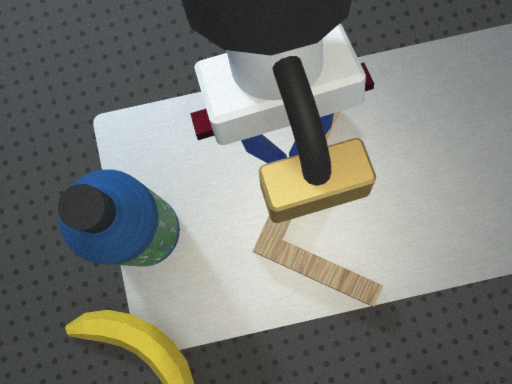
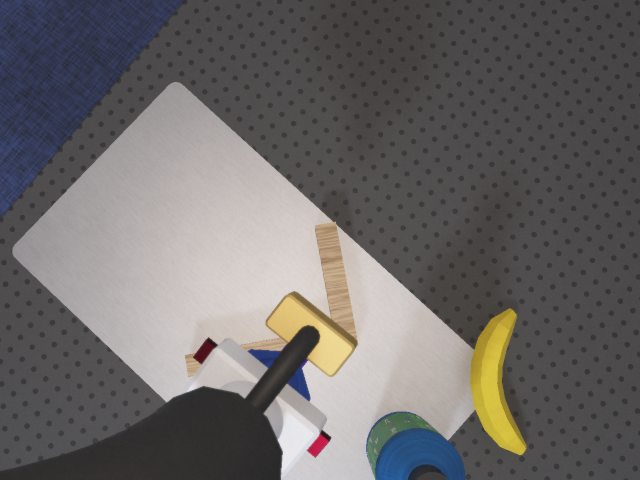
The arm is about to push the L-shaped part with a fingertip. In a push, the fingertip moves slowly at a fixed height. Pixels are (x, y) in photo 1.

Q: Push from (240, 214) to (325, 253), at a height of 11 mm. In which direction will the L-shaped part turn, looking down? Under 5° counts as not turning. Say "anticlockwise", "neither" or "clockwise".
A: anticlockwise
